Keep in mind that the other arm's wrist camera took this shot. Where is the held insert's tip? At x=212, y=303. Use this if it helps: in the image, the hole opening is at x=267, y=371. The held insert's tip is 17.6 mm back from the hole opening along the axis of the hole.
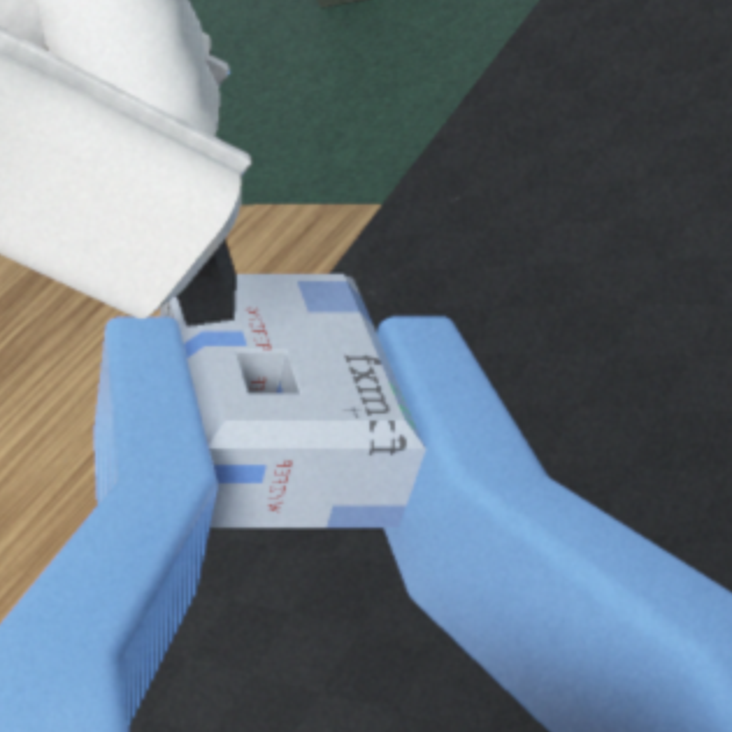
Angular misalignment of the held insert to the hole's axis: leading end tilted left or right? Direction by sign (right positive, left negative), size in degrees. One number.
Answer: 21

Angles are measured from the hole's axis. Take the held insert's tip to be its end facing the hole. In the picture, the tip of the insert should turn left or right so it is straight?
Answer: left

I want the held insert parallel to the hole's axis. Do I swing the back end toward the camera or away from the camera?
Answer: Away

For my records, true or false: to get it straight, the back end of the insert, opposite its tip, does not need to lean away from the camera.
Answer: False

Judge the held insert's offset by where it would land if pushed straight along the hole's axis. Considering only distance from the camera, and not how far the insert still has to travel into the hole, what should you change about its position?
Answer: Move it farther from the camera

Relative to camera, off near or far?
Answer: Near

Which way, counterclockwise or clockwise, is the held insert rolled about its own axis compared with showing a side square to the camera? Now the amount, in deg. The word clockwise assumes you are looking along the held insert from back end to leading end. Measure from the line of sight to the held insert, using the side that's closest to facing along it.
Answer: Clockwise, 14 degrees

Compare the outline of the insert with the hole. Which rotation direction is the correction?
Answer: Counterclockwise

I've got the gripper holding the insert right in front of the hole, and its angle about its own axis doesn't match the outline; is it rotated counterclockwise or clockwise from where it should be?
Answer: It's rotated 13° clockwise from where it should be.
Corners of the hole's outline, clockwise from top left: x=236, y=350, x=286, y=350, x=300, y=392, x=248, y=392
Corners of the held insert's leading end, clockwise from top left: x=190, y=285, x=237, y=278, x=235, y=321, x=187, y=328
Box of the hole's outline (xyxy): [236, 350, 300, 392]
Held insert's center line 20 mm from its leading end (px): x=165, y=157
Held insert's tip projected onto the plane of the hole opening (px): x=191, y=421
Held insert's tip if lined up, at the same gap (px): x=293, y=254
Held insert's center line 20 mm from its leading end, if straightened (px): x=241, y=142
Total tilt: 22 degrees
